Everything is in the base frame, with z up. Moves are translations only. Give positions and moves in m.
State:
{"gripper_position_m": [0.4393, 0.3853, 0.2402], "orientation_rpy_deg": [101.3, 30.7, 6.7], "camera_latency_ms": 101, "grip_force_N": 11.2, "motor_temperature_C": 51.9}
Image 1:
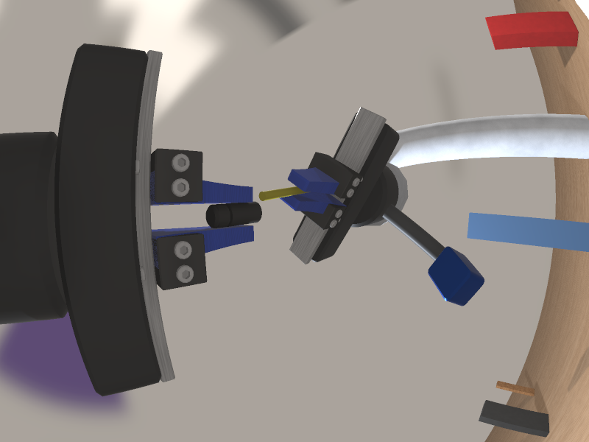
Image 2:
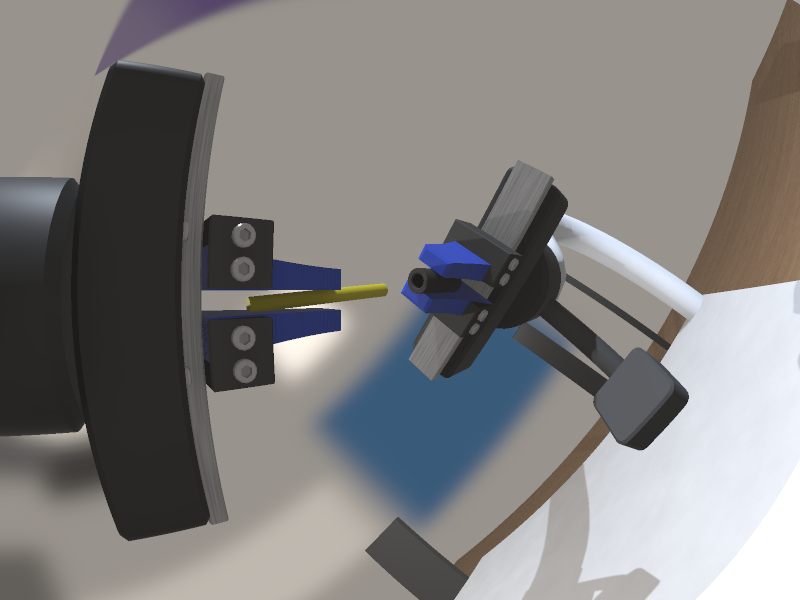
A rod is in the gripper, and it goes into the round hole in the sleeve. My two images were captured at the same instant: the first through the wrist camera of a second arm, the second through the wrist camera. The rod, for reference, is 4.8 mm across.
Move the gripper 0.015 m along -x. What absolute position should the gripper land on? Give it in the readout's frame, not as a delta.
[0.4243, 0.3853, 0.2402]
